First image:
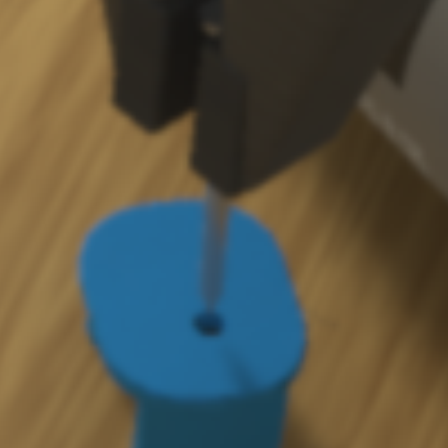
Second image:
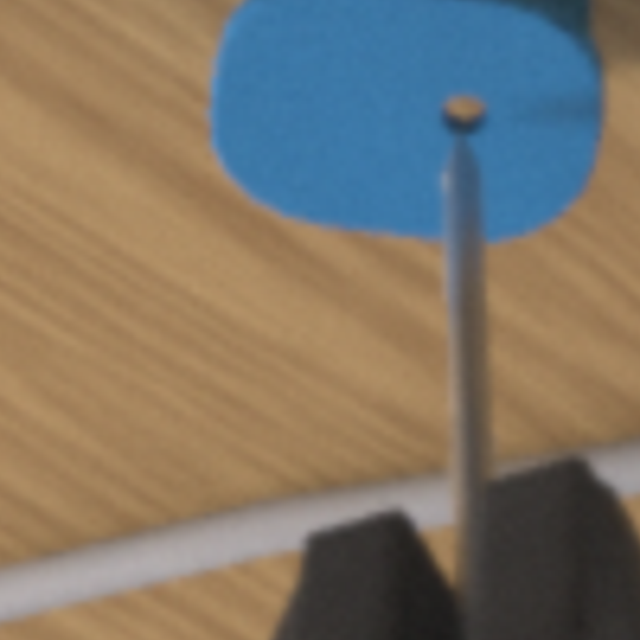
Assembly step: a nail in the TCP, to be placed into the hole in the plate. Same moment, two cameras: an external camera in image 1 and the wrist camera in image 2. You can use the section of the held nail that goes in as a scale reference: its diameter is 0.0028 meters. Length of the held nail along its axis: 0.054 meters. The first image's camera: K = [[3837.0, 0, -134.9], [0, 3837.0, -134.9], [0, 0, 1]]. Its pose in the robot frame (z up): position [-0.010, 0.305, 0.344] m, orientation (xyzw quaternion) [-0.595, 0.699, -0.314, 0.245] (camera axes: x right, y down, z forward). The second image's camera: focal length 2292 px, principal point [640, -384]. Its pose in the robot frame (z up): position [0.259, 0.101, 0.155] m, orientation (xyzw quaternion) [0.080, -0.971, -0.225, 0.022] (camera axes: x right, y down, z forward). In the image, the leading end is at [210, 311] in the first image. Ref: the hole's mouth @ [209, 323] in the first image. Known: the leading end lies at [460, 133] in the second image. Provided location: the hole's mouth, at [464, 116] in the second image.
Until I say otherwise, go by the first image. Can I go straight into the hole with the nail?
Not yet. Swing the nail's rear end 2 deg right and 7 deg farther from the camera, pivoting on its leading end. Then slide it straight in.
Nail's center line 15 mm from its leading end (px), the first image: [215, 233]
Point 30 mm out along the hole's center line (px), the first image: [235, 139]
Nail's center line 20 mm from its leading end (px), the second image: [469, 350]
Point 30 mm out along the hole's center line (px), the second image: [434, 421]
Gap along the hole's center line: 2 mm
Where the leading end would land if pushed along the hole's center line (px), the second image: [462, 116]
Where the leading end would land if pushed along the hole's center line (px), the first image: [208, 323]
